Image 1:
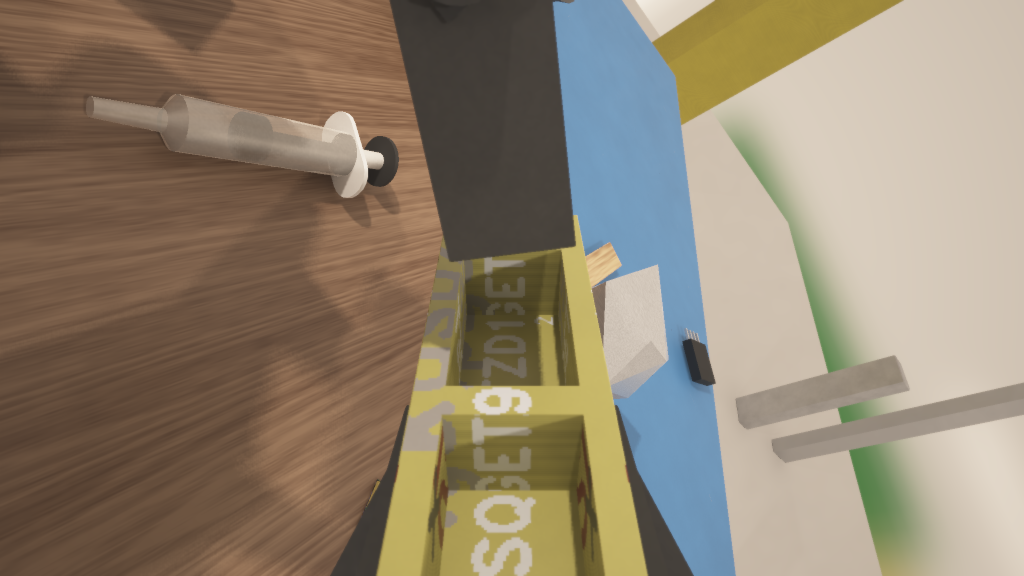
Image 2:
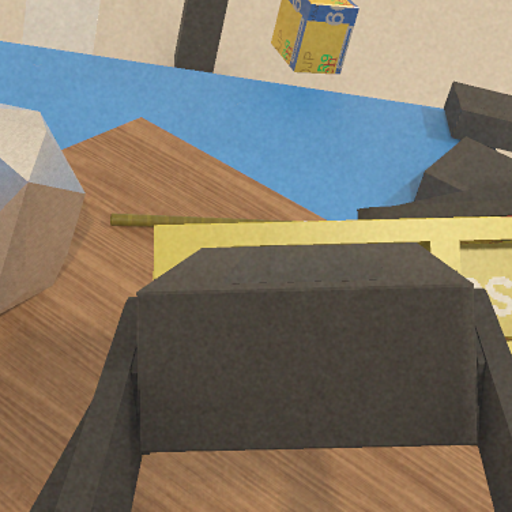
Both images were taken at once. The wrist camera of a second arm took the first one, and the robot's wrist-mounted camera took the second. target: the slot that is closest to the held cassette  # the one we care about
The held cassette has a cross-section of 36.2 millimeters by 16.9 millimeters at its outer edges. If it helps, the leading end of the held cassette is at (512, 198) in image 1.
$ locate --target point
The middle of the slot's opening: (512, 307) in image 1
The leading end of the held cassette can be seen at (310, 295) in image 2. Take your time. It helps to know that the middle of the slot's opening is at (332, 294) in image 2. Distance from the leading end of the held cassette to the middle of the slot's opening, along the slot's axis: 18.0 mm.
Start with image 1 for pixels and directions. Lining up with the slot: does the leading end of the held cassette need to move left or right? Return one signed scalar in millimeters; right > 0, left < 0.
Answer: 0.0
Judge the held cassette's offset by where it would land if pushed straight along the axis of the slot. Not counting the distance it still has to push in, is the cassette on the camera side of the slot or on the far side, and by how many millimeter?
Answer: On the far side, 4.2 mm.
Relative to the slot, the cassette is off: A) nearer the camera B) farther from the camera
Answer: B
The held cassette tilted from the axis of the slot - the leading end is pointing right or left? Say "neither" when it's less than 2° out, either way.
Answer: Right
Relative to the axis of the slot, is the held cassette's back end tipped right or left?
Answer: Left
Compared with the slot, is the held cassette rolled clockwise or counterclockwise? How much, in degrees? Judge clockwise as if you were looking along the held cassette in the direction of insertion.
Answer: 0°
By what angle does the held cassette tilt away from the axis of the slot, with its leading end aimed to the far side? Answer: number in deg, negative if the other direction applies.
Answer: -1
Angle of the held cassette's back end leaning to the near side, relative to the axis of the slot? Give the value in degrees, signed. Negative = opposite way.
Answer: -1
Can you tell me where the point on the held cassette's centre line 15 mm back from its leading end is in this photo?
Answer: (497, 103)
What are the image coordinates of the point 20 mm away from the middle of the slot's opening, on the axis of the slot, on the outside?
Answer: (512, 198)
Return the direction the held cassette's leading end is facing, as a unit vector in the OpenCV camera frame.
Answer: [0.14, 0.83, 0.54]
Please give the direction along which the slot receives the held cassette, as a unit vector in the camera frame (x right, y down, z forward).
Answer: [0.00, 0.83, 0.56]
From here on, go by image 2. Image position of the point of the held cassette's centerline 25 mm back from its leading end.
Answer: (308, 323)
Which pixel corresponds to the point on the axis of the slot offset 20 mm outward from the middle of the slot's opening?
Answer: (335, 295)
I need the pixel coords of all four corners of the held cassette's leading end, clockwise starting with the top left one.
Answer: (201, 247), (416, 242), (419, 343), (203, 349)
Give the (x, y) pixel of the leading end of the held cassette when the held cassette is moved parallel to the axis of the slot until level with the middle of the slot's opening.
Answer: (309, 294)
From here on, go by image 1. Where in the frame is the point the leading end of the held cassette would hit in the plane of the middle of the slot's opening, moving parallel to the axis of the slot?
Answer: (512, 292)
